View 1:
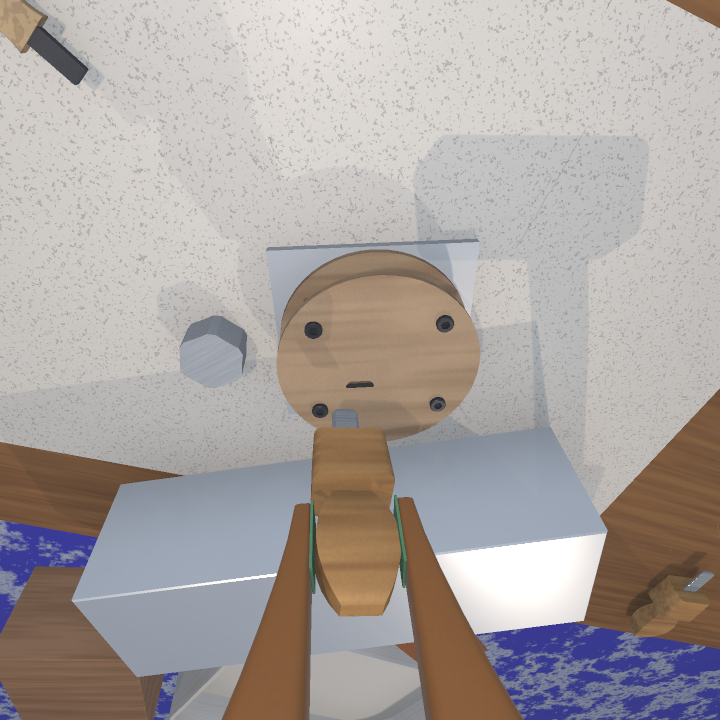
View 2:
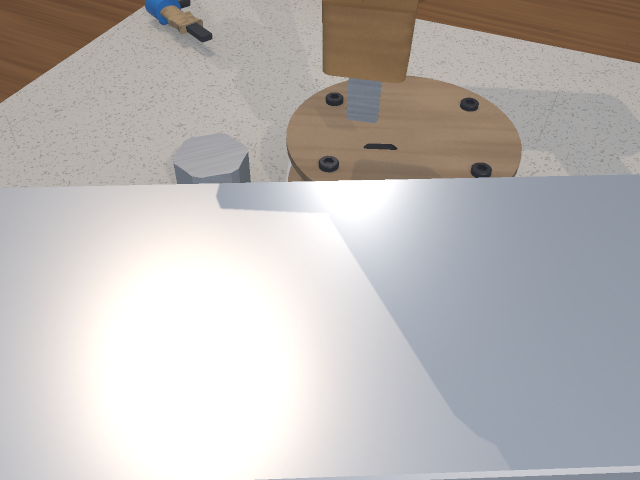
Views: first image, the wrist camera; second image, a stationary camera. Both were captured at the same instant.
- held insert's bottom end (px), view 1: (344, 410)
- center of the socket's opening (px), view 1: (360, 384)
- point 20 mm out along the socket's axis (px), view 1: (363, 422)
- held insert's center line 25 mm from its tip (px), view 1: (349, 465)
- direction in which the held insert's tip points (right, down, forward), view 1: [-0.08, -0.57, 0.82]
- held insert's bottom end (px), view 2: (362, 120)
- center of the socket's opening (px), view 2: (380, 146)
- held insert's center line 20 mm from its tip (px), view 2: (367, 55)
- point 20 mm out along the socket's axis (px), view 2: (385, 87)
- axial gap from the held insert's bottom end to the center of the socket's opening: 11 mm
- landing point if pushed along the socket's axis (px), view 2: (360, 150)
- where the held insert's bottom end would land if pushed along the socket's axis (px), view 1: (343, 391)

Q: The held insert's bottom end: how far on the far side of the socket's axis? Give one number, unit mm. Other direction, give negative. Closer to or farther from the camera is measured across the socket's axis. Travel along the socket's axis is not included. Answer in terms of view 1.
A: 2

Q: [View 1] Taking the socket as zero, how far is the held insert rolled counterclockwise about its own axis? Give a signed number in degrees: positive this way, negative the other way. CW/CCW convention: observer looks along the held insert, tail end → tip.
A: -7

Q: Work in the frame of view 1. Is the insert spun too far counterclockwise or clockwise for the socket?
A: Clockwise

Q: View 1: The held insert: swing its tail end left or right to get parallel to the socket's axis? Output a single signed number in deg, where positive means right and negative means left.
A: -1

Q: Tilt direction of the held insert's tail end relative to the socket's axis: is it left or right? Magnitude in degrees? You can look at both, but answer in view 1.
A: 1° right

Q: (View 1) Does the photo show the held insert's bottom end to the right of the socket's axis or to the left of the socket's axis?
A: left

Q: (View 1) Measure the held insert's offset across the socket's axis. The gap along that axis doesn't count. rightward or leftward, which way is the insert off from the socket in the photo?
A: leftward
